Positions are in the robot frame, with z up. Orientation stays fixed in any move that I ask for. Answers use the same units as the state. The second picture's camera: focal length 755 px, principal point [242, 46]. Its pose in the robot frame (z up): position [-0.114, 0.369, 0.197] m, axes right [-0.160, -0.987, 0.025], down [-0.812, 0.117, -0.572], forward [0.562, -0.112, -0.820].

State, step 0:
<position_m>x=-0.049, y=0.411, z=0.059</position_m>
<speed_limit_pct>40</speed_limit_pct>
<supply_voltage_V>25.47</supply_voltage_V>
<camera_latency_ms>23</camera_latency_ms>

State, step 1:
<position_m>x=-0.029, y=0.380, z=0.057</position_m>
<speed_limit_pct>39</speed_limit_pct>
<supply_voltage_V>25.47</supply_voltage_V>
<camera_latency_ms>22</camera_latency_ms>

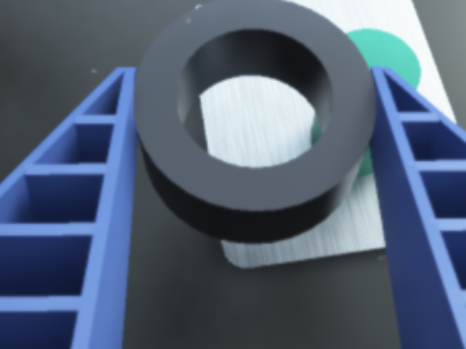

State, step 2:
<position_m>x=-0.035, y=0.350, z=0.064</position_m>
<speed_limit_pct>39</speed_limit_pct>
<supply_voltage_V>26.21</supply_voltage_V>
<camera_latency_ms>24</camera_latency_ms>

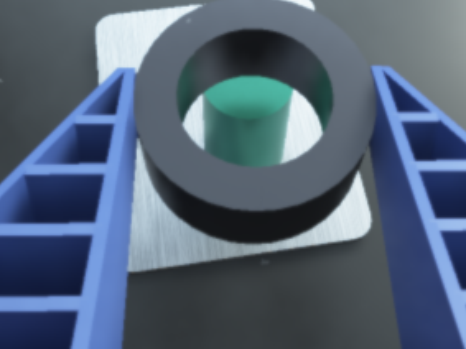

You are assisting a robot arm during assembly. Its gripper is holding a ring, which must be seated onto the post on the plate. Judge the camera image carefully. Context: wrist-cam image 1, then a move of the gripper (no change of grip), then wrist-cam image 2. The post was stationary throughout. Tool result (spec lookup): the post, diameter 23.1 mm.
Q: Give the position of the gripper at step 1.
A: x=-0.029, y=0.380, z=0.057
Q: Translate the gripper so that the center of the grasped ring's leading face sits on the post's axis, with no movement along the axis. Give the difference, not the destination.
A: x=0.023, y=-0.003, z=0.000
